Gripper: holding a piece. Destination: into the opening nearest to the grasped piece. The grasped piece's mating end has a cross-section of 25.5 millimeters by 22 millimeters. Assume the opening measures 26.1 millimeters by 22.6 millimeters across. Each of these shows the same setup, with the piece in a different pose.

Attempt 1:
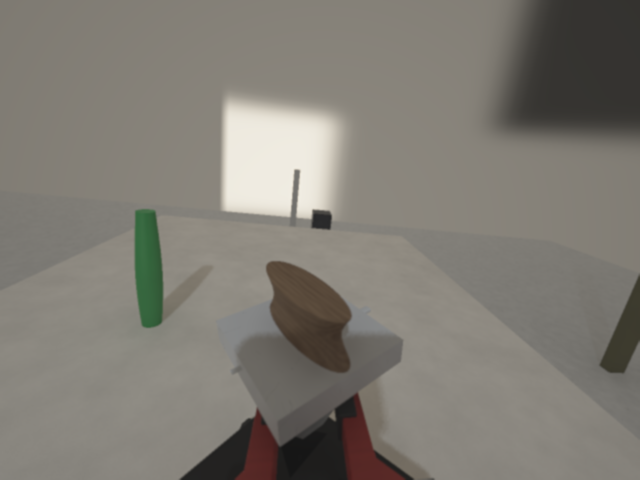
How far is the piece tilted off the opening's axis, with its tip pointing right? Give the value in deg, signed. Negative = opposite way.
7
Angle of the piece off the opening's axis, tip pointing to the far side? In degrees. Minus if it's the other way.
6

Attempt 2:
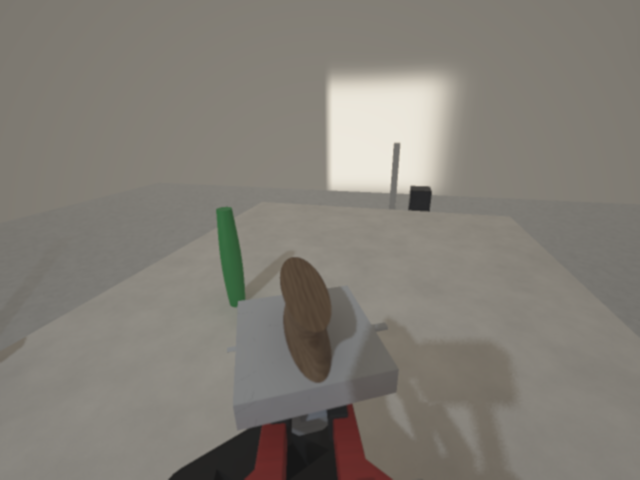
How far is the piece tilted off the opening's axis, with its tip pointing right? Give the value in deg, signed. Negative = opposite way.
0
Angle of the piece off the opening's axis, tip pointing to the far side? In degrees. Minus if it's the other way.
0

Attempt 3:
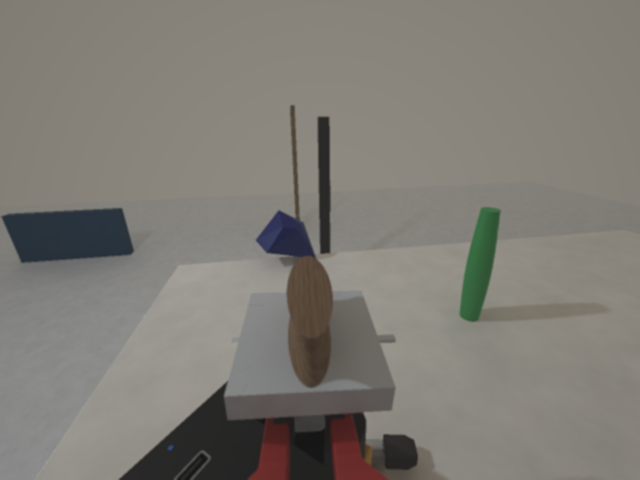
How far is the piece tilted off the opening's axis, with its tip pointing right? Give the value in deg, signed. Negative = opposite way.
-2
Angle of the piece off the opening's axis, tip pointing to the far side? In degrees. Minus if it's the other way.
2

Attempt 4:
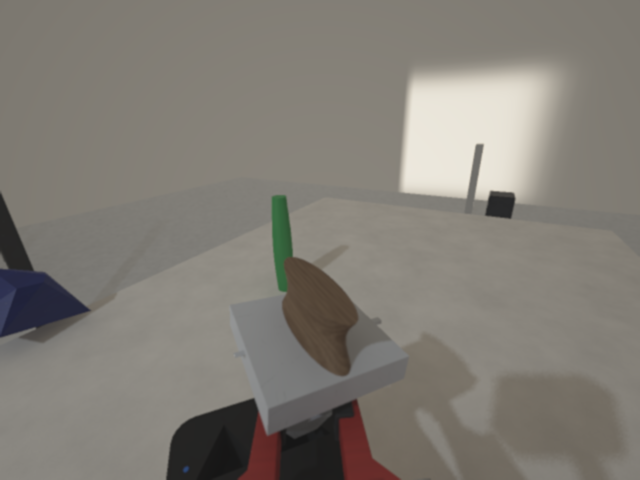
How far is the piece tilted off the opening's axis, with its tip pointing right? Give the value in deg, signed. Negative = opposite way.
-6
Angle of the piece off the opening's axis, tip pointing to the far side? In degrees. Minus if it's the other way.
-1

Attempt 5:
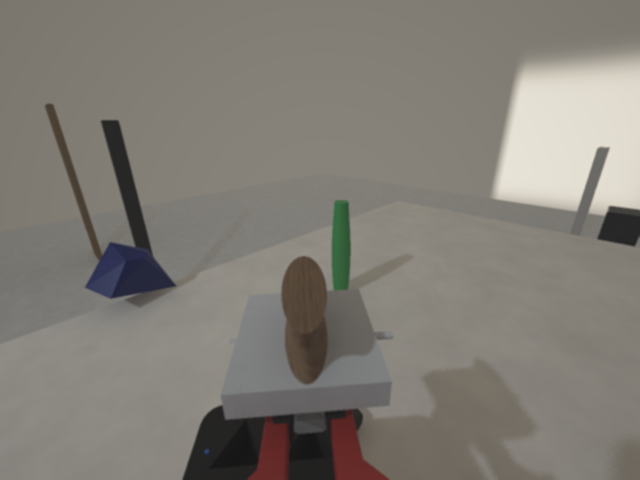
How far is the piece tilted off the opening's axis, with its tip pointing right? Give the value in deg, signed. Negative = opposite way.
0
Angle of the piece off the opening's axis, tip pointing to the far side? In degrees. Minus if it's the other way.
0

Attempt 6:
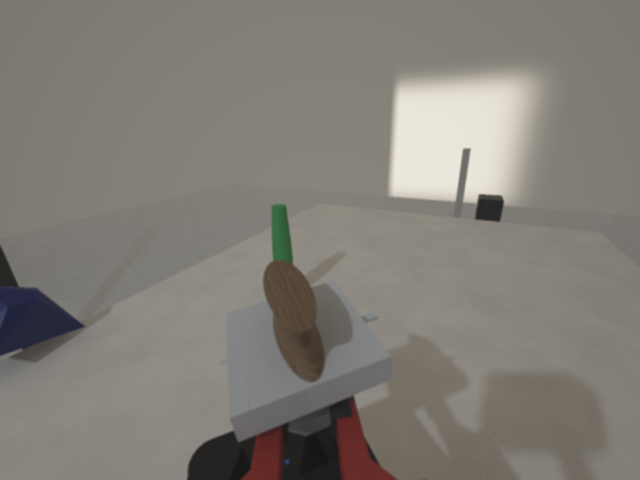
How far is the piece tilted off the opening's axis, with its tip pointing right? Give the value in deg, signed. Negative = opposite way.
6
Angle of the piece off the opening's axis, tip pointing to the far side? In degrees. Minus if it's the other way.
2

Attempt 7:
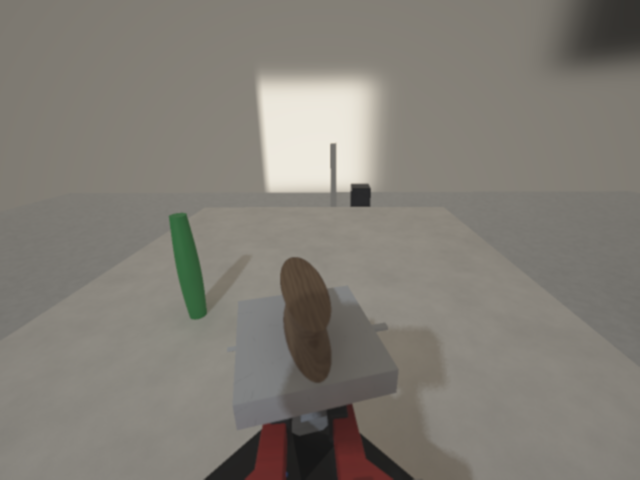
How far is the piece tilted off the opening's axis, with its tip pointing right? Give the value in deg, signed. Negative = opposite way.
0
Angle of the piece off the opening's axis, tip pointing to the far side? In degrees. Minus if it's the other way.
0

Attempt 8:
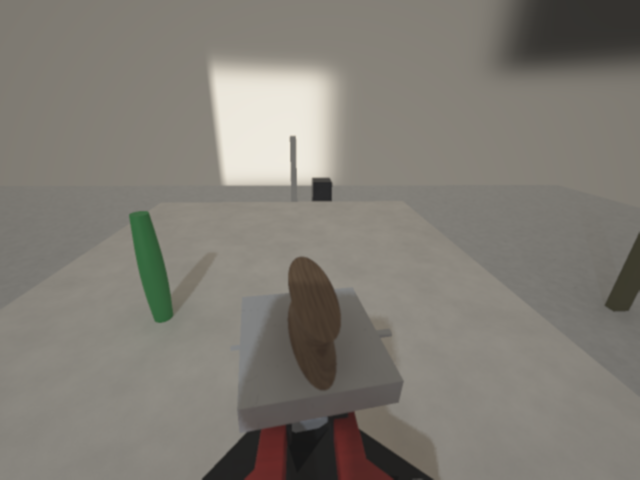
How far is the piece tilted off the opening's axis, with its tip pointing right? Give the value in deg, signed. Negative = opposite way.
-2
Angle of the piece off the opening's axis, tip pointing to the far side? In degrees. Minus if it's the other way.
2
